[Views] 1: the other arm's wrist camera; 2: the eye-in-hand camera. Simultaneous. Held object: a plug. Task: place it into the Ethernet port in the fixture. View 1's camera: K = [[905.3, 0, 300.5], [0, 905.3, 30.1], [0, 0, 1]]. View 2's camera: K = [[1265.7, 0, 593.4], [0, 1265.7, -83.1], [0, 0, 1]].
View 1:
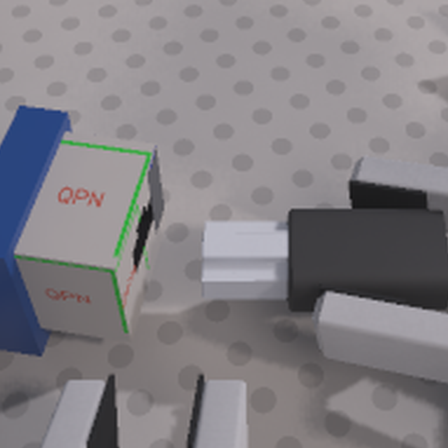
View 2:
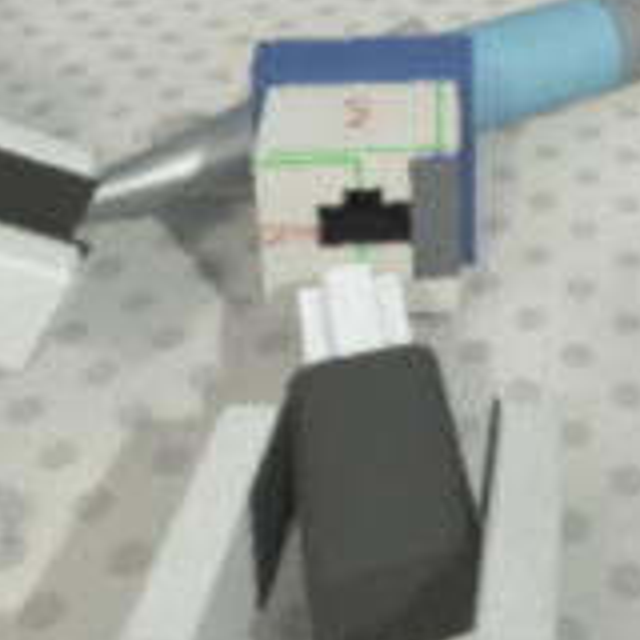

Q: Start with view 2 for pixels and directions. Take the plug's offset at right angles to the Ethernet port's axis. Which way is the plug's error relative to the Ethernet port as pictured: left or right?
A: Left
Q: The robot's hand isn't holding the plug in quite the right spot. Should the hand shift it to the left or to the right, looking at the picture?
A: It should shift it to the right.
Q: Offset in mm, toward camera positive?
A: -3.3 mm
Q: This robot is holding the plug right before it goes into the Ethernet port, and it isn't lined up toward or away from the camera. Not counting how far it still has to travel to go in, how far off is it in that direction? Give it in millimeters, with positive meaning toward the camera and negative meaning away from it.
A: -3.3 mm
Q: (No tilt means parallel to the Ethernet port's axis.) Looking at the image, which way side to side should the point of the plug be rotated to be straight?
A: Right
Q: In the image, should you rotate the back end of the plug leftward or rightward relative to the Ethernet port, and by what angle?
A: Leftward, 9.6°
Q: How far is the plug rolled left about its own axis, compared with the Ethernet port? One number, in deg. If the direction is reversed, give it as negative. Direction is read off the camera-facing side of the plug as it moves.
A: +1.9
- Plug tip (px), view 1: (203, 260)
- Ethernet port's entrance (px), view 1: (143, 234)
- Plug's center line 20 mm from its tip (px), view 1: (316, 259)
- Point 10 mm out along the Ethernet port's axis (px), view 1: (198, 242)
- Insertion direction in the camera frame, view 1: [-0.99, -0.12, 0.08]
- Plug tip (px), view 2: (349, 302)
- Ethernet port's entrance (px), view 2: (364, 224)
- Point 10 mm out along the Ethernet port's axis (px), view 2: (360, 275)
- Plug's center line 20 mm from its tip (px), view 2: (370, 424)
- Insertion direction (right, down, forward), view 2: [-0.12, -0.39, 0.91]
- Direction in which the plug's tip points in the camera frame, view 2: [-0.28, -0.38, 0.88]
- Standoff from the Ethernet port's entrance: 11.0 mm
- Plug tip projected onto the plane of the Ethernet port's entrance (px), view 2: (354, 244)
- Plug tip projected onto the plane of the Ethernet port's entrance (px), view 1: (143, 251)
